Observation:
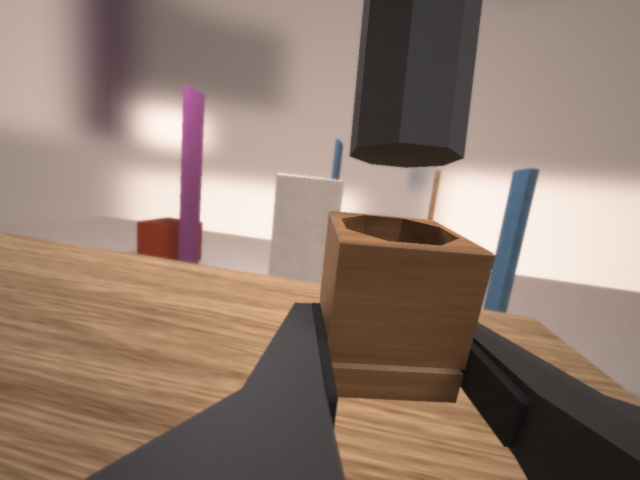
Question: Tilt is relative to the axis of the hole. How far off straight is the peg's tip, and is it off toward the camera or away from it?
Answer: 12°, toward the camera

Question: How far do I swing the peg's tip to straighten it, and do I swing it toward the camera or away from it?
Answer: 12°, away from the camera

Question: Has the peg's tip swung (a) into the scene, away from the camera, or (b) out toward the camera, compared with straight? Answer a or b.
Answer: b

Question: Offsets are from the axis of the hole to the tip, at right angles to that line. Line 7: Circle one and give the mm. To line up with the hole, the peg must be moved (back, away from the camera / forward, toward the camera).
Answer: Forward, toward the camera, 6 mm

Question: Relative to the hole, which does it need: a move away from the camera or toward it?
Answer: toward

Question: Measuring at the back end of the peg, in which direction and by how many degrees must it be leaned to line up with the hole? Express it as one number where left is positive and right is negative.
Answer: -4°

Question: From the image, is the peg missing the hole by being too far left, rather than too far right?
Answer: Yes

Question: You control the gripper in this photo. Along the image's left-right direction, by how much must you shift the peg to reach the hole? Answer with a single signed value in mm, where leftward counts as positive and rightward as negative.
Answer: -1 mm

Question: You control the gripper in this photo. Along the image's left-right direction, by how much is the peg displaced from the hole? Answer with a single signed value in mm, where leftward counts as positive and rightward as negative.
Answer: +1 mm
